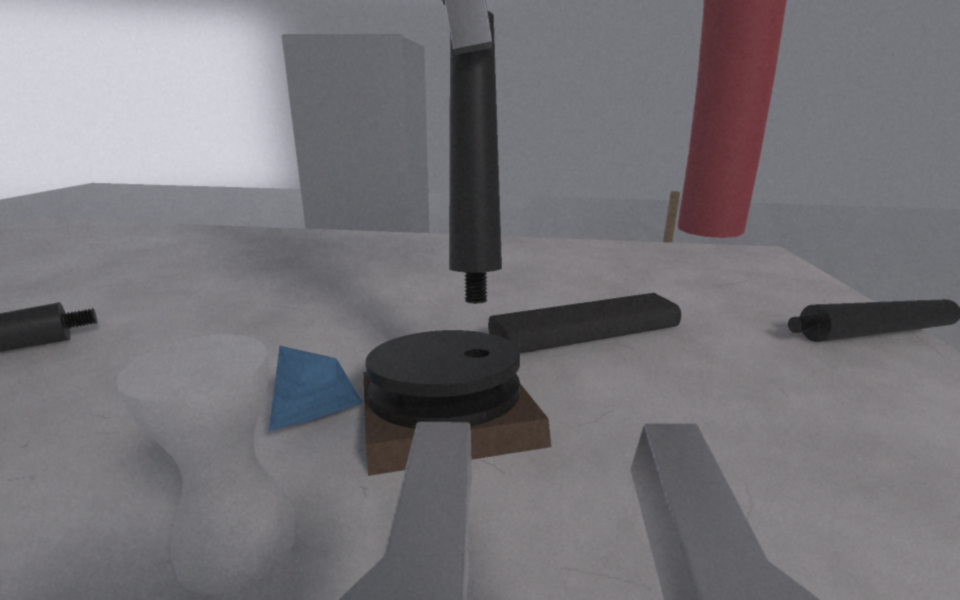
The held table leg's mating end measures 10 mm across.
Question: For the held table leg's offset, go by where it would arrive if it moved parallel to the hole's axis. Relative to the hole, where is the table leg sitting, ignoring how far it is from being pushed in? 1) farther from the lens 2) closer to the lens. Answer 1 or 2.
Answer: 2
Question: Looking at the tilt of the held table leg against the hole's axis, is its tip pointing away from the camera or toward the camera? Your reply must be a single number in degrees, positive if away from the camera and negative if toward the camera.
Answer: -2
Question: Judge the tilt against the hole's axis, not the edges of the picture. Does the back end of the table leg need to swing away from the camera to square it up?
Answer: No
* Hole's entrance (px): (476, 353)
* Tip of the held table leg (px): (476, 301)
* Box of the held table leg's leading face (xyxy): [464, 299, 487, 303]
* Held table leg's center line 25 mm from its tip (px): (475, 242)
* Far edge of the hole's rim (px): (476, 348)
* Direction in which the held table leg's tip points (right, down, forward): [0.01, 0.98, 0.21]
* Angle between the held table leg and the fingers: 10°
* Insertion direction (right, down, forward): [0.02, 0.97, 0.24]
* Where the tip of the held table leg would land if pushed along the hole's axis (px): (477, 357)
